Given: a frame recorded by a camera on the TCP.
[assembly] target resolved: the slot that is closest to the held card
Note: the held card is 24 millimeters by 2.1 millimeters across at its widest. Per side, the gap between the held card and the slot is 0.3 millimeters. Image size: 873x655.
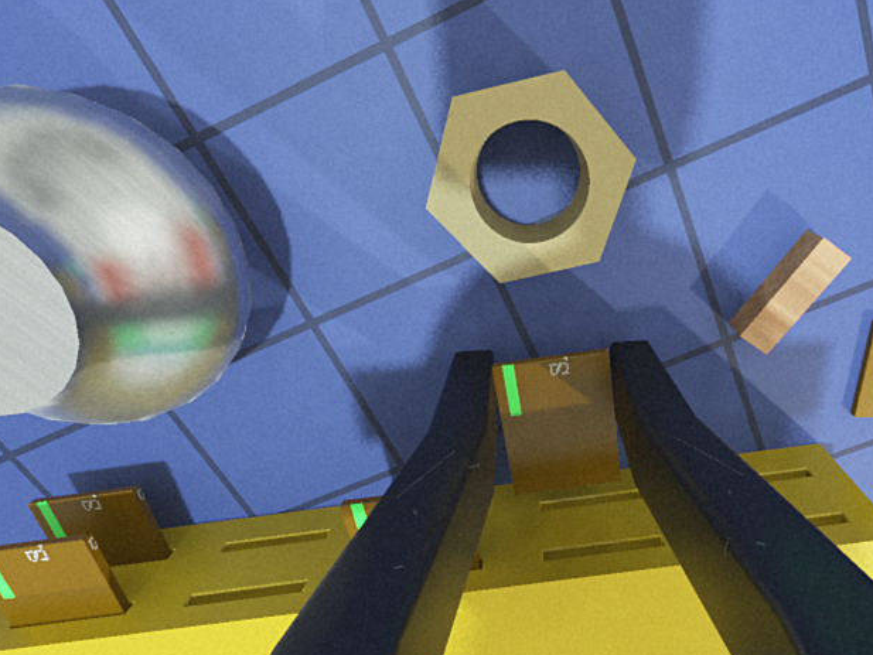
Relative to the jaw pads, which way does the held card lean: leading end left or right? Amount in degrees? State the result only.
Right, 5°

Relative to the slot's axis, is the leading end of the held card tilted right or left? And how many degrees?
0°
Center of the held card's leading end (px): (567, 485)
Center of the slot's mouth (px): (593, 499)
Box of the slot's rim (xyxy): [540, 489, 647, 510]
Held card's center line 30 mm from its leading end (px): (551, 366)
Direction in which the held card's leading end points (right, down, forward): [0.13, 0.91, 0.39]
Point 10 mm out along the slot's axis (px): (588, 463)
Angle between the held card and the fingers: 93°
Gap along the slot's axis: 5.3 mm
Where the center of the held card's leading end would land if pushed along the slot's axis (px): (570, 504)
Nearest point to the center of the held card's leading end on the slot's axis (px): (590, 481)
